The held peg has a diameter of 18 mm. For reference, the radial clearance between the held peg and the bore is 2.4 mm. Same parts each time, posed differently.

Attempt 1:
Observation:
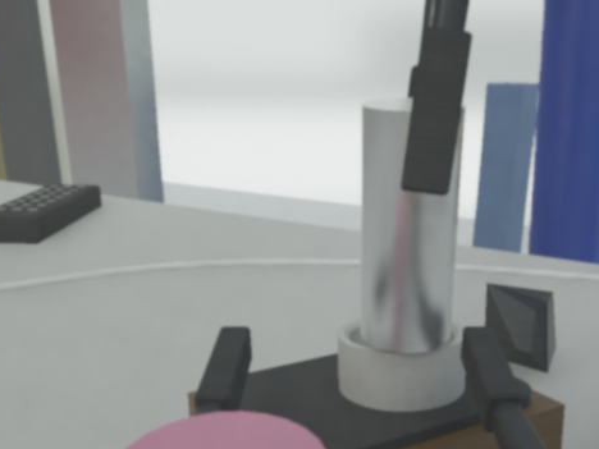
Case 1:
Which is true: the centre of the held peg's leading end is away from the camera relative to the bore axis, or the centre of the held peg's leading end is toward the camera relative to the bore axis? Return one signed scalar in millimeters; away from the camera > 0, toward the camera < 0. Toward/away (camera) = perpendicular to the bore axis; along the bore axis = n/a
-9.2

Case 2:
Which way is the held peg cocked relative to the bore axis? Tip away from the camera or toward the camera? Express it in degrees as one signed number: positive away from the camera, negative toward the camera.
8.0

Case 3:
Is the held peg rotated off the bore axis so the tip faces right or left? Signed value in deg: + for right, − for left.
-1.7
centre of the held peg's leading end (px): [405, 331]
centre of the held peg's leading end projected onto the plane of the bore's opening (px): [405, 345]
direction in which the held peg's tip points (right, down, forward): [0.00, 0.91, 0.41]

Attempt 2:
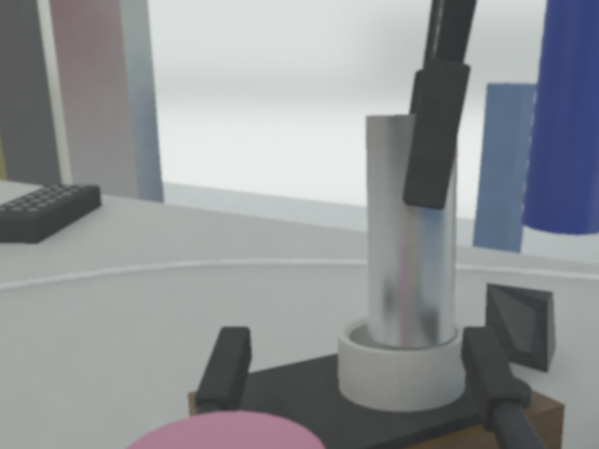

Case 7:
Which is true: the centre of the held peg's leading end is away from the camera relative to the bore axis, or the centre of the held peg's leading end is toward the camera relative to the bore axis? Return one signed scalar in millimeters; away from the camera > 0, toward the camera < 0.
-3.7

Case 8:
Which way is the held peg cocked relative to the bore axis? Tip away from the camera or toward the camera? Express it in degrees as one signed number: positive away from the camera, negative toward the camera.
0.0

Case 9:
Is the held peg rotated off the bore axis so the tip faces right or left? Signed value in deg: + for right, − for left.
0.0
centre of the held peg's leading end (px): [410, 332]
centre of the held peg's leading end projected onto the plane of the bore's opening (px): [410, 337]
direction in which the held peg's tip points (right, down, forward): [0.02, 0.96, 0.28]

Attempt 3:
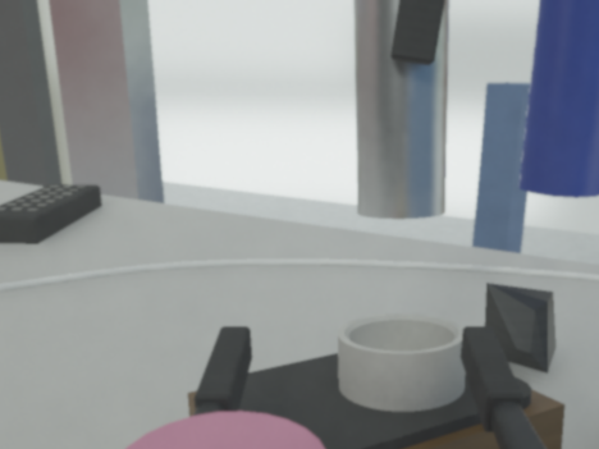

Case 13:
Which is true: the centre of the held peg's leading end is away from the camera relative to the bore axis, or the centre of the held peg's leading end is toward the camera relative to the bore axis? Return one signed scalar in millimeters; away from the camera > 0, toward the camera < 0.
0.0

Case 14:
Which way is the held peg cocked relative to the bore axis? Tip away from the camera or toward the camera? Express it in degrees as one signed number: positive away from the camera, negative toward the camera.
0.0

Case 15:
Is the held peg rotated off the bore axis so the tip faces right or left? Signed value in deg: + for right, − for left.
0.0
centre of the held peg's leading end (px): [401, 212]
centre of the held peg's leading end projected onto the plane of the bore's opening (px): [401, 331]
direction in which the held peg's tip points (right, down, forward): [0.02, 0.96, 0.28]

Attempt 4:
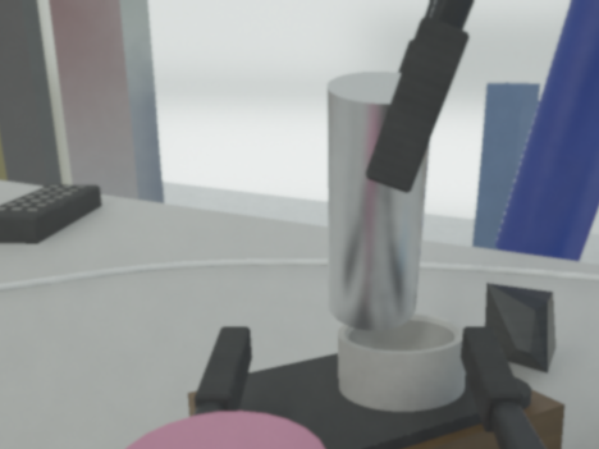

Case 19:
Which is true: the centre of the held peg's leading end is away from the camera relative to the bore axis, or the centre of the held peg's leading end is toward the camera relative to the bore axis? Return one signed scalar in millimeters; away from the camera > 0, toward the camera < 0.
-5.6

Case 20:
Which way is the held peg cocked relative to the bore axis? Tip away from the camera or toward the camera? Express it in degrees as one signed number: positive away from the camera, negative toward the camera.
18.8

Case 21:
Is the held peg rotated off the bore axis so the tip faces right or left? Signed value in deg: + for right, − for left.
-3.1
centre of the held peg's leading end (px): [372, 304]
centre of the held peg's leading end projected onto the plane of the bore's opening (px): [372, 340]
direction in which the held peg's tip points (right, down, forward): [-0.02, 0.82, 0.57]

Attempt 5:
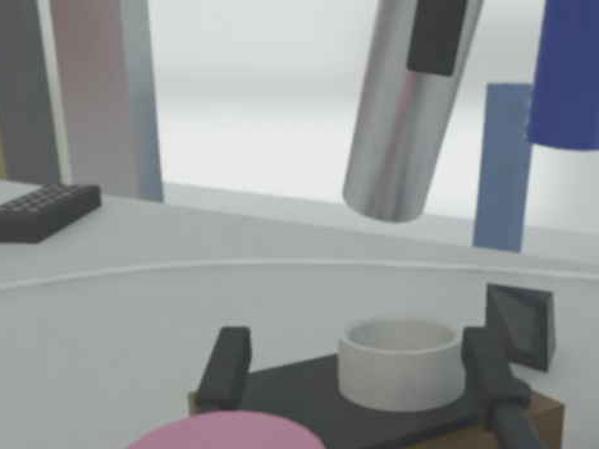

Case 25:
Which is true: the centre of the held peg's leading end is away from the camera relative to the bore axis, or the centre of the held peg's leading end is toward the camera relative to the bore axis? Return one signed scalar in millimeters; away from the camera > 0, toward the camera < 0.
5.1

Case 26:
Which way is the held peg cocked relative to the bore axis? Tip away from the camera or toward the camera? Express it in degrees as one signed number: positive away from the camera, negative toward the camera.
22.5

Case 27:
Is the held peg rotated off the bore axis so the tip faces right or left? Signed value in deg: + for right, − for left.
-12.6
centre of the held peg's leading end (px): [383, 199]
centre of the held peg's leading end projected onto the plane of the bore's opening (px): [384, 324]
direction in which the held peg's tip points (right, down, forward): [-0.18, 0.76, 0.62]

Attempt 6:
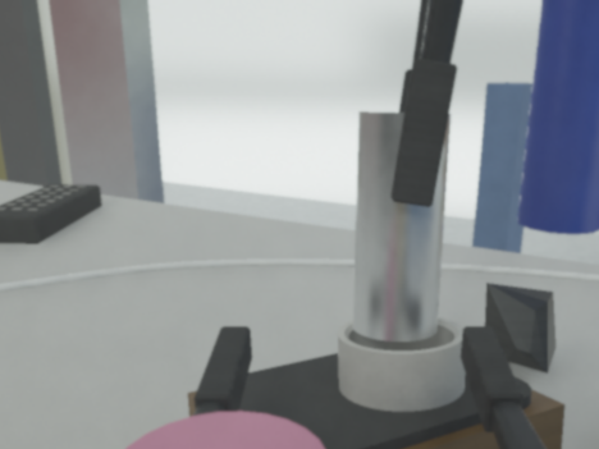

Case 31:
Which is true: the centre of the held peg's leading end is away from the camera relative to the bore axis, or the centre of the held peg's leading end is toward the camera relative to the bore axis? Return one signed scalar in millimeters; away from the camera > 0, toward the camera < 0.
-1.2

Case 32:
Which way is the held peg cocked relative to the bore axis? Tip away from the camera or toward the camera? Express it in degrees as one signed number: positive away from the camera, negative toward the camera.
0.1

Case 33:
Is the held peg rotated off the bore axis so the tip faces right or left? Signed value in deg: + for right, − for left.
-2.7
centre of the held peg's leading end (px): [394, 327]
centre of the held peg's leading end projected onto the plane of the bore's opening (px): [394, 333]
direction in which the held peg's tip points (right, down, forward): [-0.03, 0.96, 0.28]

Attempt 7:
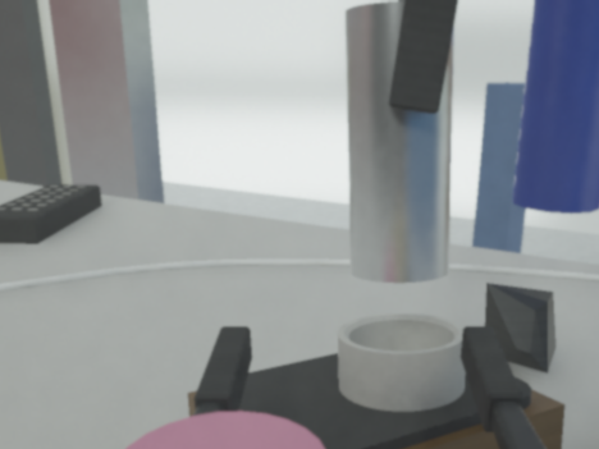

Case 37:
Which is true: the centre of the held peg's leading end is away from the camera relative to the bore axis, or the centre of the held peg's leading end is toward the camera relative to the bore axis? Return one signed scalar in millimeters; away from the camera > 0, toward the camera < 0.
-16.8

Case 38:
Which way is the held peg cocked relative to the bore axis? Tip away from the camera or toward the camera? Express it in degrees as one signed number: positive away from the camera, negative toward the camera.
0.0

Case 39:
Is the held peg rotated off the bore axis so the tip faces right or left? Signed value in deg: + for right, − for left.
-0.1
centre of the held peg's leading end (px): [399, 271]
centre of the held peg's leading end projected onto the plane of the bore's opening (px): [399, 359]
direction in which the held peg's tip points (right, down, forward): [0.02, 0.96, 0.28]

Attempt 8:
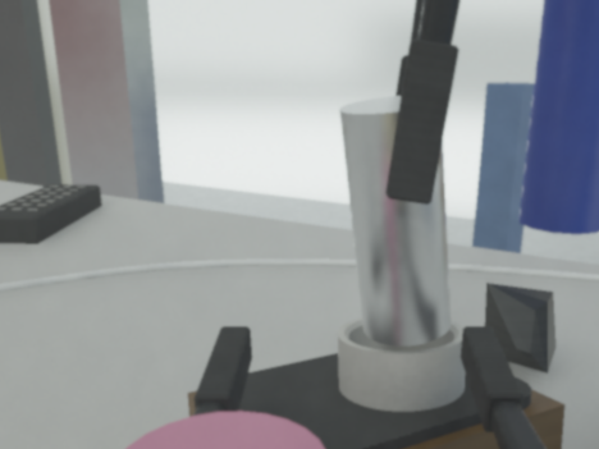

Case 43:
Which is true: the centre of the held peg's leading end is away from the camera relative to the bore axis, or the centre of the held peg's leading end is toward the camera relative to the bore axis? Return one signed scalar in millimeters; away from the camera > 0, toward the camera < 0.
-5.8

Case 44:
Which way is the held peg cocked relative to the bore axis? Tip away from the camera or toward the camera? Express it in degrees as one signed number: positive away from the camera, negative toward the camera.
9.8

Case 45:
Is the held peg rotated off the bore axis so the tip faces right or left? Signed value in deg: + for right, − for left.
4.0
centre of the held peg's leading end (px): [406, 324]
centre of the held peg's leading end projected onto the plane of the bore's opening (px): [406, 340]
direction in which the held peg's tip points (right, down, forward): [0.10, 0.90, 0.43]
